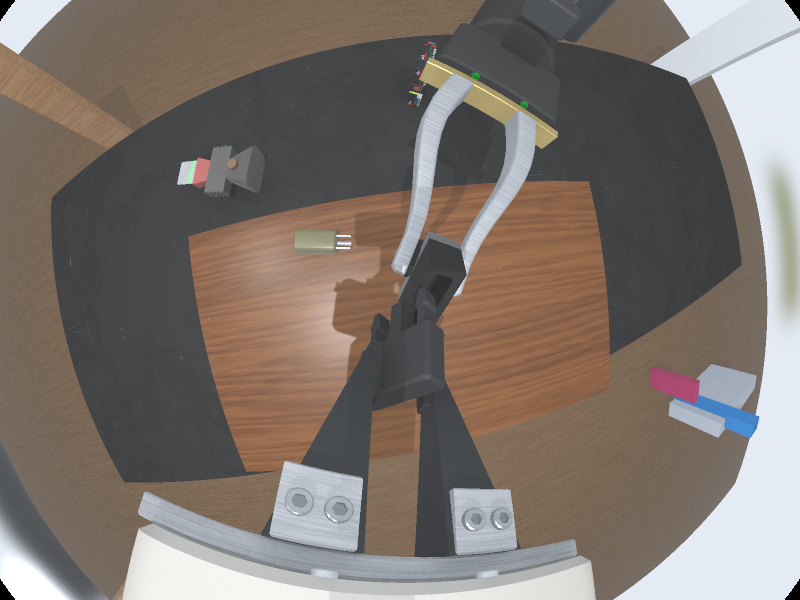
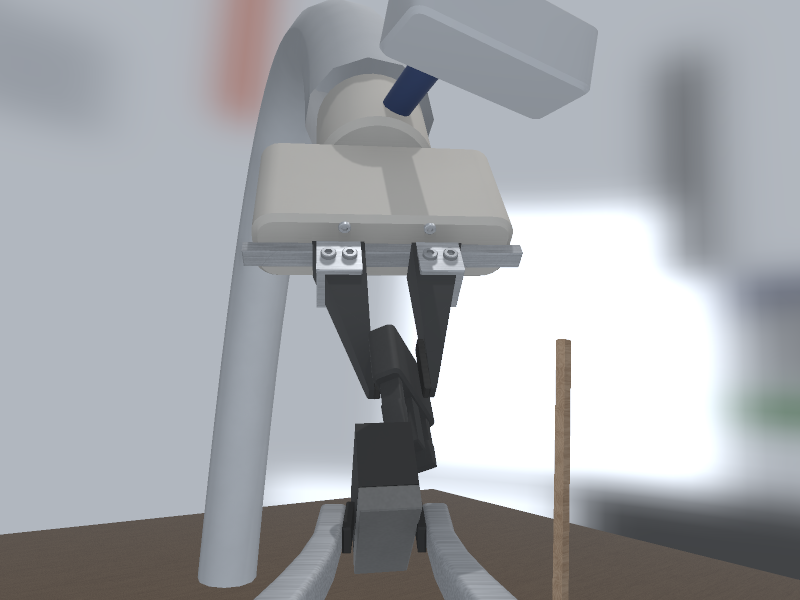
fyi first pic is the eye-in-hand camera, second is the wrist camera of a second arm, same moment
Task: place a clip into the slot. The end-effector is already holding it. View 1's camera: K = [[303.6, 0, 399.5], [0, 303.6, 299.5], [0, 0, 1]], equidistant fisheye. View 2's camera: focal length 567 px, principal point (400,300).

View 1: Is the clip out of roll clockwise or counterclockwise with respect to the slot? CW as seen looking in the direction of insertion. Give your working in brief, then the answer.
Across its leading end, its midline runs from (379,319) to (429,291)
Matched to the slot, that would run from (392,326) to (415,284)
So it's rolled about 28° clockwise
So: clockwise

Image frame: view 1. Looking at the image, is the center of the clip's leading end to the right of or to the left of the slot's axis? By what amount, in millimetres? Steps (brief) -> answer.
Leading end at (403,306), slot at (429,303)
Gap along the axis ≈ 4.4 mm
Pushed straight in, it lands at (403,299)
Its miss has a component of 25.8 px left
Scale that way ≈ 2.5 px/mm
Offset = 25.8 / 2.5 = 10.3 mm
So: left, 10.3 mm

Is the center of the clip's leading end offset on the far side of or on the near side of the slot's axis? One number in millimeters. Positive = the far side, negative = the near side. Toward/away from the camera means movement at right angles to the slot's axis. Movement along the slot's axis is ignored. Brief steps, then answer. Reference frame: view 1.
View 1: leading end at (403,306), slot at (429,303)
View 2: leading end at (411,448), slot at (378,459)
Let g be the gap along the axis, d the offset away from view 1's camera, and s the offset to the right in view 1
s ≈ -10.3 mm
In view 1 it looks 0.9 mm out along the axis: 0.67 g + 0.74 d + 0.05 s = 0.9
In view 2 it looks 2.2 mm out along the axis: 0.86 g - 0.45 d + 0.24 s = 2.2
Solving: g = 4.4 mm, d = -2.0 mm
So: -2.0

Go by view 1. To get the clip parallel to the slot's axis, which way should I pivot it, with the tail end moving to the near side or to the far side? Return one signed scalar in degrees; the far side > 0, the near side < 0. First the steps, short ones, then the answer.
Leading end at (403,306)
30 mm back along its center line: (397,373)
If it were straight, that would be at (399,370)
The difference has a component of 3.4 px to the far side
At about 1.78 px/mm, that's 3.4 / 1.78 = 1.9 mm
Its tail end leans asin(1.9 / 30) = 4° that way, so its leading end points to the near side
So: -4

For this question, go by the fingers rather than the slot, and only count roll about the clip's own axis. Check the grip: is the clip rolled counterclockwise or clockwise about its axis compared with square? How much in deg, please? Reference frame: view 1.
clockwise, 28 deg
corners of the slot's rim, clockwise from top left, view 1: (435,272), (454,279), (423,328), (407,324)
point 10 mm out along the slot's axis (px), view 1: (430,320)
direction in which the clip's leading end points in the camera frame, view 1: [0.07, -0.71, 0.70]
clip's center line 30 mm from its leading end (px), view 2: (400,374)
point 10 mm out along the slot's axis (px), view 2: (376,430)
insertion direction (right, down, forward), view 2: [0.10, 0.69, -0.72]
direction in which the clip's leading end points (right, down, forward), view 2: [0.11, 0.63, -0.77]
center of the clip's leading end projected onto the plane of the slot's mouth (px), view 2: (413,462)
